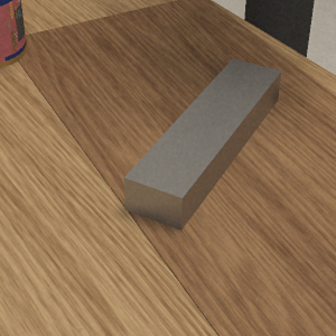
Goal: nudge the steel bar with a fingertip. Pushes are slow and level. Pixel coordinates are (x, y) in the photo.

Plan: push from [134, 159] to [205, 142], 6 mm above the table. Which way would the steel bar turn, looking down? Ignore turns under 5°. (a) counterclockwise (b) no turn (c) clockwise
a
